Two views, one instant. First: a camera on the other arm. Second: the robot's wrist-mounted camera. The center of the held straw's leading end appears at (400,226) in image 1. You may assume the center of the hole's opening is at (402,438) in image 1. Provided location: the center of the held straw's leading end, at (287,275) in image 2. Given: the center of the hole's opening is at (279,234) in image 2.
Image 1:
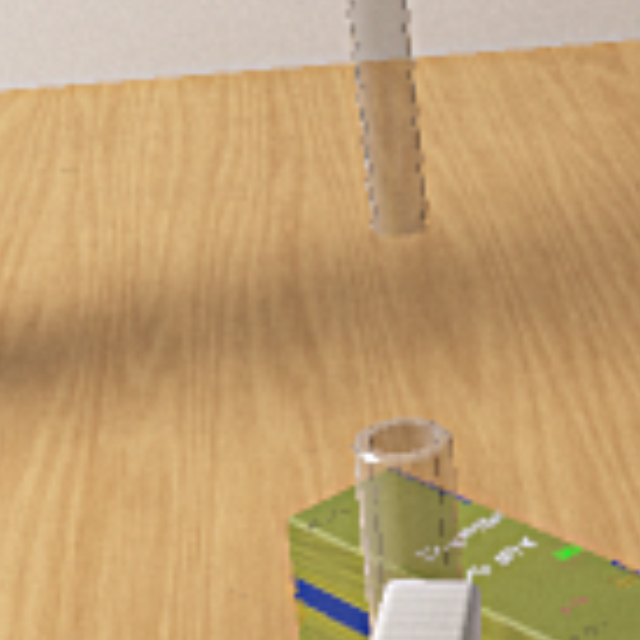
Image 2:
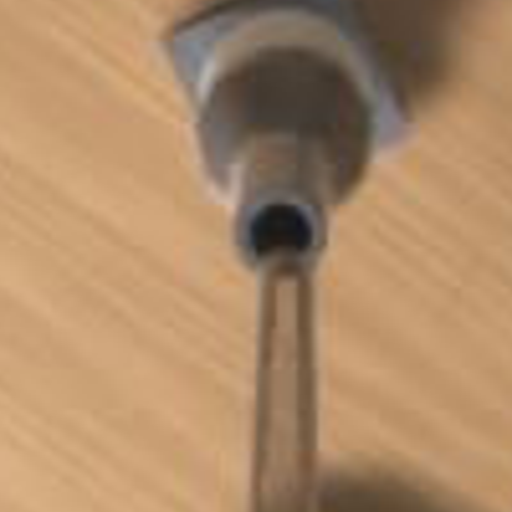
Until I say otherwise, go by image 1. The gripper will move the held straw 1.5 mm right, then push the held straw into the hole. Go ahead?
Not yet. That move goes the wrong way. Shift the held straw 1.5 mm left. Then slide it straight in.
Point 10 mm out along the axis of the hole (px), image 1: (395,350)
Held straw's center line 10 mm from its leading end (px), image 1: (390,130)
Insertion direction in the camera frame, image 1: [0.03, 0.92, 0.40]
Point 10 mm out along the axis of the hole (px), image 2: (278,256)
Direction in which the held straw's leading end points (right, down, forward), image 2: [0.02, -0.30, 0.96]
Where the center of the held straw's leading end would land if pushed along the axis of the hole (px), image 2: (288,223)
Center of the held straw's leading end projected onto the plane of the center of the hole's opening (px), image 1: (417,436)
